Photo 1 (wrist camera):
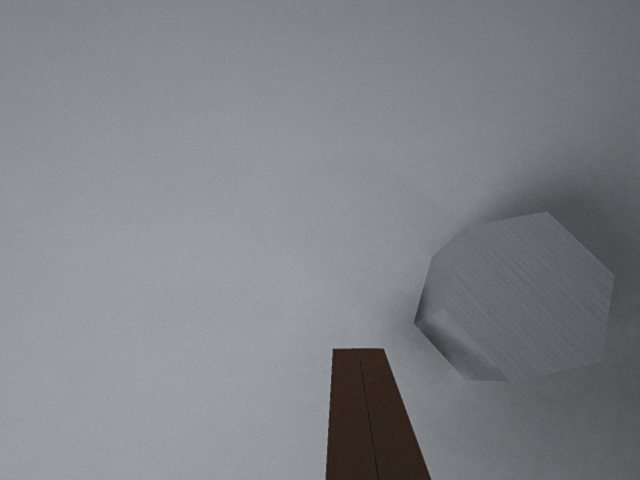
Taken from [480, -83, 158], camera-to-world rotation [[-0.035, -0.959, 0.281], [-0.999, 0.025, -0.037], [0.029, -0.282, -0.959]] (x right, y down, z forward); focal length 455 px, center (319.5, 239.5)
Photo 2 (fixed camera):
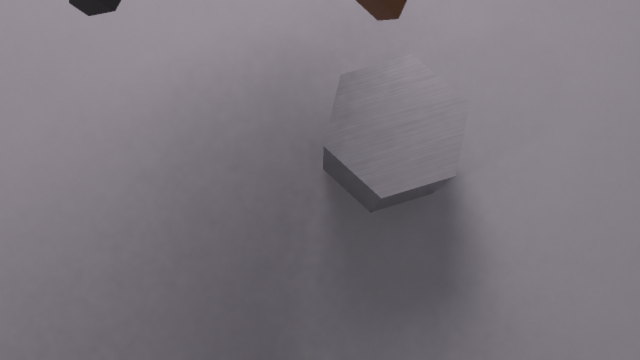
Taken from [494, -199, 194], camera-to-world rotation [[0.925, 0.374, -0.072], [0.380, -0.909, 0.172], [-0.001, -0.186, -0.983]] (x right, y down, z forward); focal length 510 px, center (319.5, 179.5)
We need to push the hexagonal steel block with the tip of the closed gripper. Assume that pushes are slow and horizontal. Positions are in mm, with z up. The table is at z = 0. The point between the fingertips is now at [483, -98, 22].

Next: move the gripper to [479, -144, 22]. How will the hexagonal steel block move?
It slides, and turns counterclockwise by about 30° (seen from above).
